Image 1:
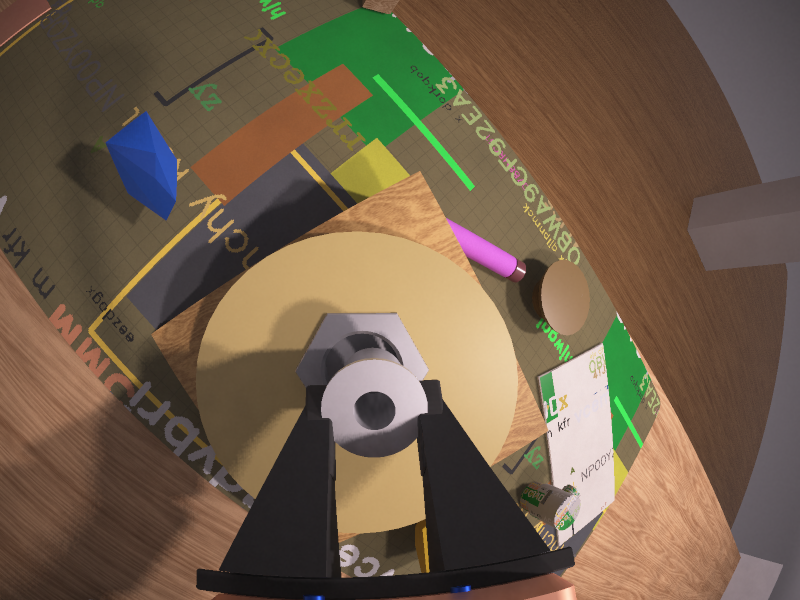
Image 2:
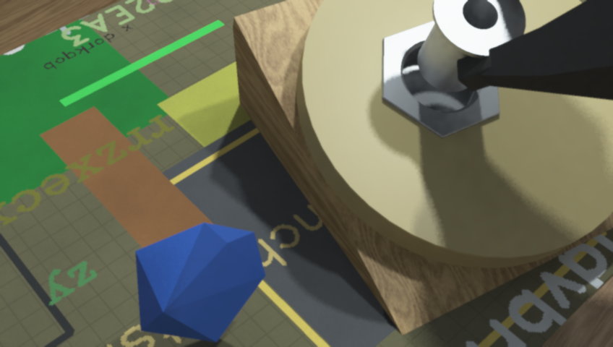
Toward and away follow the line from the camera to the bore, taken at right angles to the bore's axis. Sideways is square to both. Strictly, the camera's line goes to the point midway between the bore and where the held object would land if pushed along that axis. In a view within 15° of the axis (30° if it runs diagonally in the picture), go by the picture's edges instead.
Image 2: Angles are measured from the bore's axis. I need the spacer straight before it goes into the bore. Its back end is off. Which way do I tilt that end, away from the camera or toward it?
Away from the camera.
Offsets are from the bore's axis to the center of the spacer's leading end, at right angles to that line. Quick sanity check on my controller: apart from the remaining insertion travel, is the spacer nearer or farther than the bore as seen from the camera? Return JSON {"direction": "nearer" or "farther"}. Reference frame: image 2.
{"direction": "farther"}
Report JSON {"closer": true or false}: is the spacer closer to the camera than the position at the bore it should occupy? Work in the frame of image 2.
{"closer": false}
